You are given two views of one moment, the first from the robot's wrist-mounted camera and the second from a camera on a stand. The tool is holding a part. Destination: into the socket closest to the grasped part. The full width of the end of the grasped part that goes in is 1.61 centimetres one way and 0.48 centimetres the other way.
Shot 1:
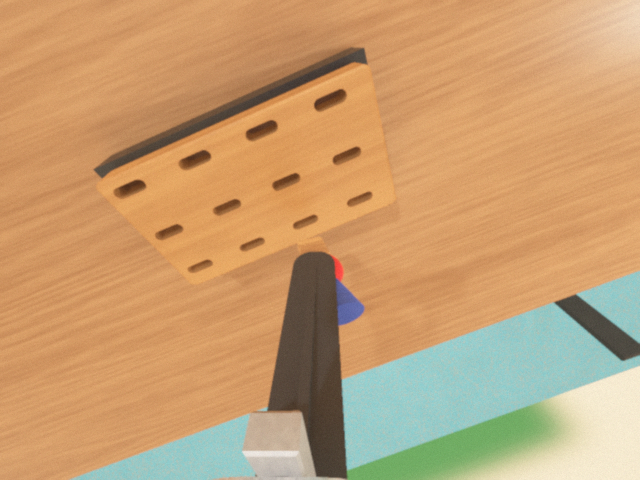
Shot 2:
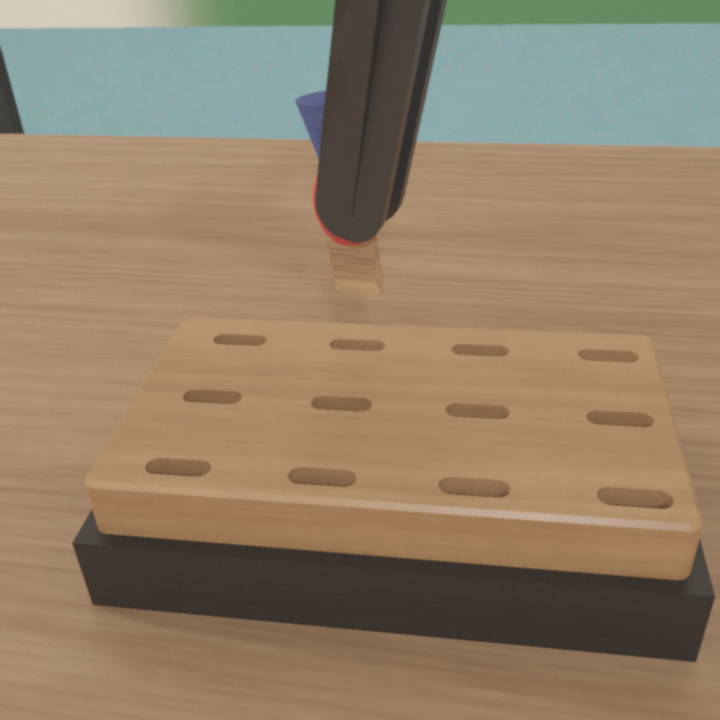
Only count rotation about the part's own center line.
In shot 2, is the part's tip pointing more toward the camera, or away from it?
away
